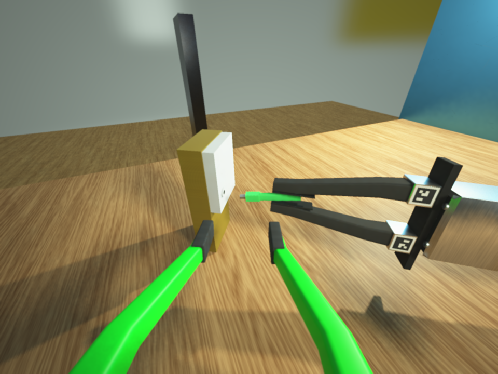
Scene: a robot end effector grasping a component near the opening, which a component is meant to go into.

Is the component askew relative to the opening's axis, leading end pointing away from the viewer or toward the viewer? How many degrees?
toward, 2°

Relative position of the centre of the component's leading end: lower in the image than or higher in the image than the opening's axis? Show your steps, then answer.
Leading end at (239, 196), opening at (224, 192)
Gap along the axis ≈ 16.5 mm
Pushed straight in, it lands at (222, 194)
Its miss has a component of 2.7 px toward the bottom of the picture
Scale that way ≈ 1.07 px/mm
Offset = 2.7 / 1.07 = 2.5 mm
Final answer: lower

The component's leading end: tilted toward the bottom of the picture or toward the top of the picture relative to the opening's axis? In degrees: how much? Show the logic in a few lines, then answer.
Leading end at (239, 196)
50 mm back along its center line: (295, 196)
If it were straight, that would be at (295, 202)
The difference has a component of 5.9 px toward the top of the picture
At about 1.14 px/mm, that's 5.9 / 1.14 = 5.2 mm
Its tail end leans asin(5.2 / 50) = 6° that way, so its leading end points toward the bottom of the picture
Final answer: down, 6°

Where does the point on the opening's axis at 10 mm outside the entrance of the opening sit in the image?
(234, 193)

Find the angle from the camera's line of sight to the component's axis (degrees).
79°
